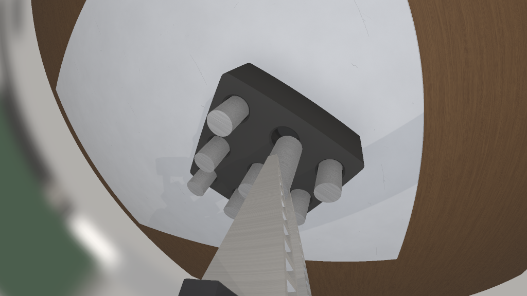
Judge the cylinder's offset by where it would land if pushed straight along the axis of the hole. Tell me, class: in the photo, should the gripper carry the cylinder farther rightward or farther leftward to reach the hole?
It should carry it farther leftward.

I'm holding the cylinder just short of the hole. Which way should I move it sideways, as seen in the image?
Left.

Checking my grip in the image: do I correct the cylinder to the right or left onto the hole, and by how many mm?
Left, 6.5 mm
